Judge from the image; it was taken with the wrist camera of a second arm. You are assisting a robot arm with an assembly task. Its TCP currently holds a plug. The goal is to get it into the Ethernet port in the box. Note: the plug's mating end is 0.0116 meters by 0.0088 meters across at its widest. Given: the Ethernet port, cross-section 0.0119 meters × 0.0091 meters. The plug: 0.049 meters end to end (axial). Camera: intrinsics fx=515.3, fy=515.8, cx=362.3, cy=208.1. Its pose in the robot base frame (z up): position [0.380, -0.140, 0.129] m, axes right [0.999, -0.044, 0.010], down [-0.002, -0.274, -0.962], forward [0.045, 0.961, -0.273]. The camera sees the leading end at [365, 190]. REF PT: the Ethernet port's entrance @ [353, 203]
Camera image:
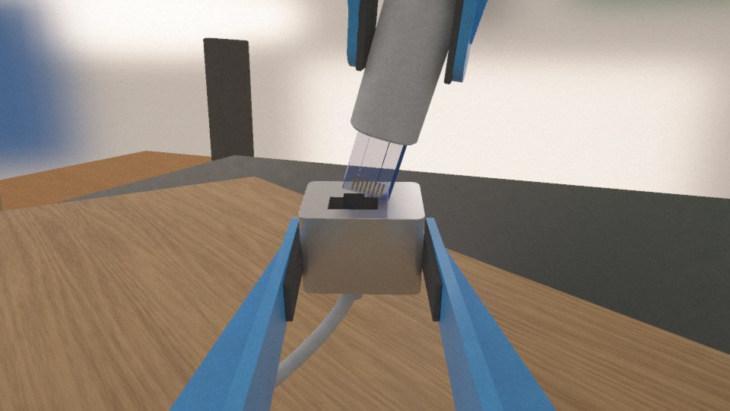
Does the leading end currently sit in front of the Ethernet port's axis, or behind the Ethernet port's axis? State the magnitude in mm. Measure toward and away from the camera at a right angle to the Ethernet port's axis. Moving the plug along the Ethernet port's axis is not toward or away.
behind, 3.6 mm
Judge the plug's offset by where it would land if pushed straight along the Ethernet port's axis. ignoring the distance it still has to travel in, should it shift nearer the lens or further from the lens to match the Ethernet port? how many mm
nearer the lens, 3.6 mm
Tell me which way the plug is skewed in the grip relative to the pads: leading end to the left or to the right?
left
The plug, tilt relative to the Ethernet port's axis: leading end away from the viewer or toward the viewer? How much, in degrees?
toward, 1.1°
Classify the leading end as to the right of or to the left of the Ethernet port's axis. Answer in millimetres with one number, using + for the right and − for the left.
3.0
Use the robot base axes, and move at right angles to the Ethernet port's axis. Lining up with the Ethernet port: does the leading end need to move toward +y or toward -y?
-y
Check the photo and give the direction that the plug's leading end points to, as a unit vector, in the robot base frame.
[-0.26, 0.16, -0.95]
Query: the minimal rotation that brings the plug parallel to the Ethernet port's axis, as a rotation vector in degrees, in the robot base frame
[1, -16, -3]
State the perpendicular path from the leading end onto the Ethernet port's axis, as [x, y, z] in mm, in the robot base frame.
[-3.1, -3.4, -0.7]
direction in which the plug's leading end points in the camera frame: [-0.27, 0.87, 0.41]
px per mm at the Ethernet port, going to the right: 4.2
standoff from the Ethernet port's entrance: 1.8 mm
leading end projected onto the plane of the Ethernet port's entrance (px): [365, 196]
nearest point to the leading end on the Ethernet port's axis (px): [353, 196]
